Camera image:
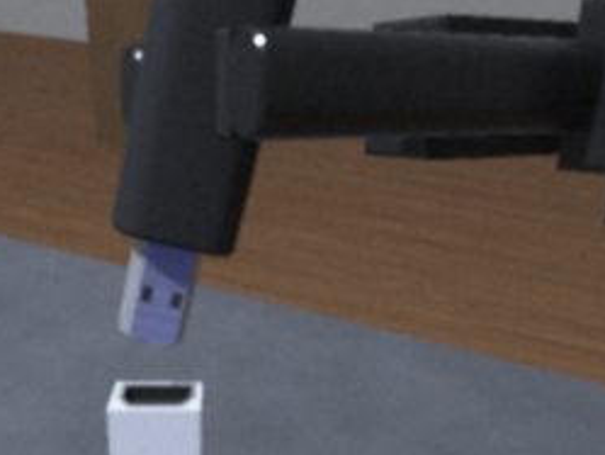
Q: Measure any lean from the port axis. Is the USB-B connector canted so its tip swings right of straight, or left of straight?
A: Left
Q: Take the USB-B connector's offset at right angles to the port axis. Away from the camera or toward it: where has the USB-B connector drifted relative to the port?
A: Away from it
